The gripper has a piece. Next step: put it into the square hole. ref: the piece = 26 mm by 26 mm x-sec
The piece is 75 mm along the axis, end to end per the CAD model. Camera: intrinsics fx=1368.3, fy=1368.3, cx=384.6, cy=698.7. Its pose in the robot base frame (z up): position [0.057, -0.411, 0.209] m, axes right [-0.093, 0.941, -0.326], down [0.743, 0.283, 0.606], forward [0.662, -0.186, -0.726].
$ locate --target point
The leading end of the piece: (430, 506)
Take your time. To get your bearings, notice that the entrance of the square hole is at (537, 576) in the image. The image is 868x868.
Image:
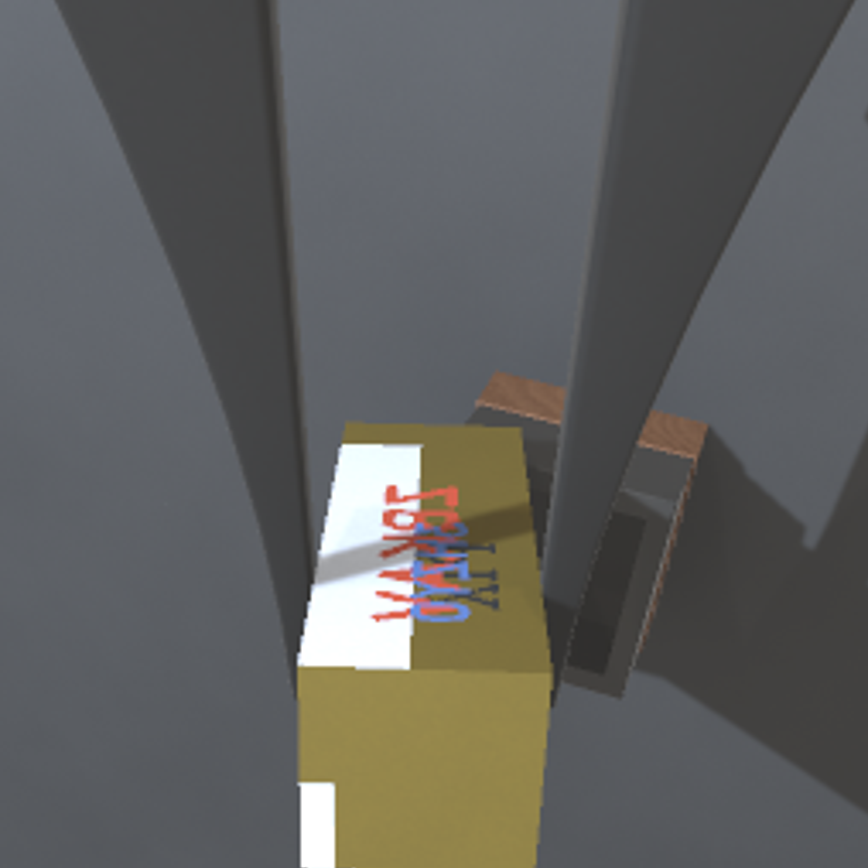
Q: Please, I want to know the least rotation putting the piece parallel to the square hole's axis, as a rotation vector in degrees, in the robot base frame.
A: [15, 3, 2]
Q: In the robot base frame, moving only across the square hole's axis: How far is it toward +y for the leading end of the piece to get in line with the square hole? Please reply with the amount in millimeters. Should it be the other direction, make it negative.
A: +18.0
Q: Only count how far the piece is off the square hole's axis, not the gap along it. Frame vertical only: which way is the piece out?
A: Toward the top
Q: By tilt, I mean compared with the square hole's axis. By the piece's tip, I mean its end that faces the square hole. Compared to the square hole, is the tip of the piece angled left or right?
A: Left.
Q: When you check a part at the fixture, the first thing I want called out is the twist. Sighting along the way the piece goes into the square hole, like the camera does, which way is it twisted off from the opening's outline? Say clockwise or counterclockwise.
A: counterclockwise
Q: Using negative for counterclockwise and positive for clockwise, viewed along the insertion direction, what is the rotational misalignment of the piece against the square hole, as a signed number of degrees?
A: -8°
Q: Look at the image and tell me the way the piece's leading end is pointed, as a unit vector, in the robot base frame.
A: [0.19, -0.26, -0.95]
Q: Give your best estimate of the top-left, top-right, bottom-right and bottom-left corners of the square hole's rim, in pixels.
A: (467, 472), (647, 519), (604, 675), (438, 627)
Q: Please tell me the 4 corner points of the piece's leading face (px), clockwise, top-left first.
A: (346, 422), (520, 427), (509, 585), (345, 580)
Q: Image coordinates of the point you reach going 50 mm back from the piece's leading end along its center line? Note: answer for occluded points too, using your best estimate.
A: (424, 663)
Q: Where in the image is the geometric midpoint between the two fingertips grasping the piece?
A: (423, 696)
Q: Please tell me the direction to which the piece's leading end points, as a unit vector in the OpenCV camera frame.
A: [0.04, -0.51, 0.86]
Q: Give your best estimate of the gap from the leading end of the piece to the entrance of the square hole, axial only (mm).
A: 5.0 mm
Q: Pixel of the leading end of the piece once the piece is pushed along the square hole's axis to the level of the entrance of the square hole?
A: (439, 494)
